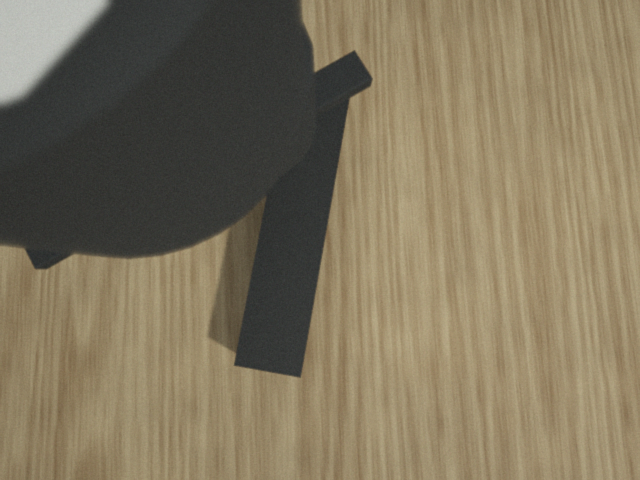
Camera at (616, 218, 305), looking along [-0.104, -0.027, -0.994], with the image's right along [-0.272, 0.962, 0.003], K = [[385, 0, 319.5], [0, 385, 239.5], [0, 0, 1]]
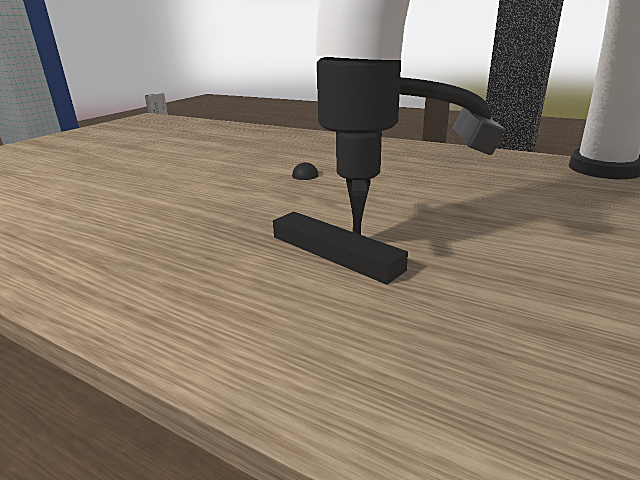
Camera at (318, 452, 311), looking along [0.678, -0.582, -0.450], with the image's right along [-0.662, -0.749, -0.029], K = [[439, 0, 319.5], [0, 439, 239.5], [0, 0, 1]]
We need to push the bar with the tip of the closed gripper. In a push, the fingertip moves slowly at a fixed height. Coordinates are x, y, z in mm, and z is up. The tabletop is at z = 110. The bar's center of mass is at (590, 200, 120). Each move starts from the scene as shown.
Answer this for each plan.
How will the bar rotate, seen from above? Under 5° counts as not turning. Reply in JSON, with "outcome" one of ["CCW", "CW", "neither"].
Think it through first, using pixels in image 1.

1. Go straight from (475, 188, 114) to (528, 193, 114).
Center of mass: (296, 220)
Path: (336, 9) to (319, 103)
The line of the push goes through the center of mass.
That leaves almost no lever to turn it.
Answer: {"outcome": "neither"}

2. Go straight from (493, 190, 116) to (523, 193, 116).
Center of mass: (296, 220)
Path: (330, 40) to (320, 93)
The line of the push goes through the center of mass.
That leaves almost no lever to turn it.
Answer: {"outcome": "neither"}

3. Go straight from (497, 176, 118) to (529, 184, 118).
Center of mass: (296, 220)
Path: (303, 36) to (301, 98)
The line of the push goes through the center of mass.
That leaves almost no lever to turn it.
Answer: {"outcome": "neither"}

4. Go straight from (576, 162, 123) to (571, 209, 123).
Center of mass: (296, 220)
Path: (230, 170) to (326, 186)
Looking along the push, its line passes 18 mm left of the center of mass.
Pushing on the left turns it clockwise.
Answer: {"outcome": "CW"}

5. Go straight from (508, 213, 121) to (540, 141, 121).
Center of mass: (296, 220)
Path: (367, 72) to (211, 92)
Looking along the push, its line passes 70 mm right of the center of mass.
Pushing on the right turns it counterclockwise.
Answer: {"outcome": "CCW"}
